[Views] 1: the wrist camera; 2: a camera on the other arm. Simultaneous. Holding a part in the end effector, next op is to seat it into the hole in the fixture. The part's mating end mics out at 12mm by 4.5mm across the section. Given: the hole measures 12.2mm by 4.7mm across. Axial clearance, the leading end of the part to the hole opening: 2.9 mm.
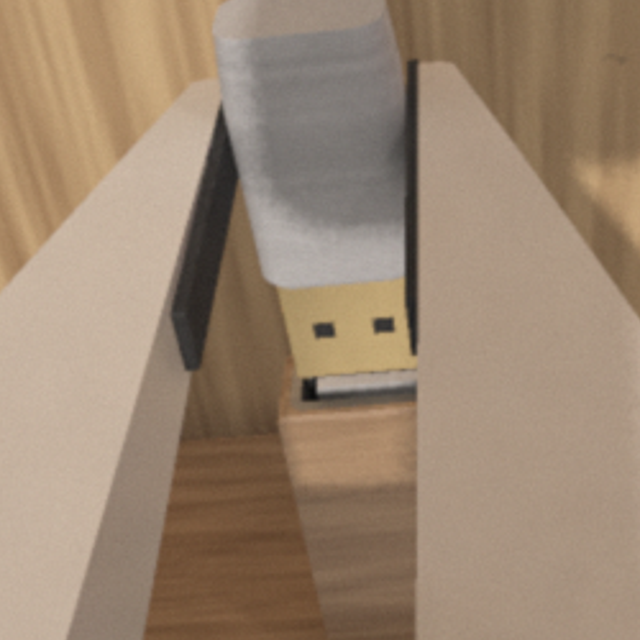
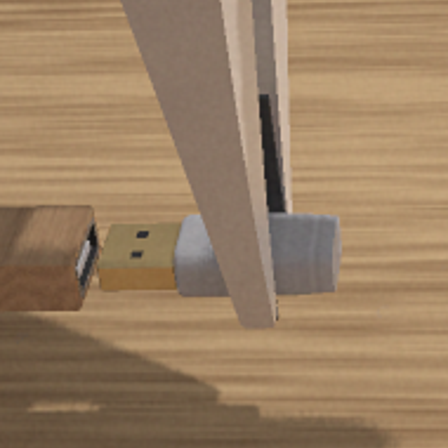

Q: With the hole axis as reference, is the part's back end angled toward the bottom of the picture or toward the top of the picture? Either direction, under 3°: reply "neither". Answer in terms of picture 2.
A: neither

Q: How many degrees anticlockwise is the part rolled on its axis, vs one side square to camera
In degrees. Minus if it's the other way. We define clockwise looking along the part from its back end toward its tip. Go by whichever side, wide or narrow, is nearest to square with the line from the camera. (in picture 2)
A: 35

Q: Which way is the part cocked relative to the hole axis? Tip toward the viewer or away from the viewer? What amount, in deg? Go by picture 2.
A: 1° toward
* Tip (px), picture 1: [363, 357]
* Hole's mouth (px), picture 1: [366, 379]
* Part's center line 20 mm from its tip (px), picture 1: [331, 181]
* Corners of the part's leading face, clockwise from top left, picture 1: [301, 345], [428, 334], [428, 368], [297, 379]
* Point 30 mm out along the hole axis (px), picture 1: [321, 110]
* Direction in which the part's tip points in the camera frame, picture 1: [0.10, 0.82, 0.56]
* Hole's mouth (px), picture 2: [87, 257]
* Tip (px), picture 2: [105, 257]
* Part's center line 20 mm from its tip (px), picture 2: [233, 255]
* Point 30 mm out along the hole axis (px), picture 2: [279, 254]
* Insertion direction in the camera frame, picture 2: [-1.00, 0.01, 0.08]
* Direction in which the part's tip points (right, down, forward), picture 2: [-1.00, 0.01, 0.06]
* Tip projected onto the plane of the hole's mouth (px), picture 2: [87, 257]
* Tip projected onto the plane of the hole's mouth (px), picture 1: [367, 379]
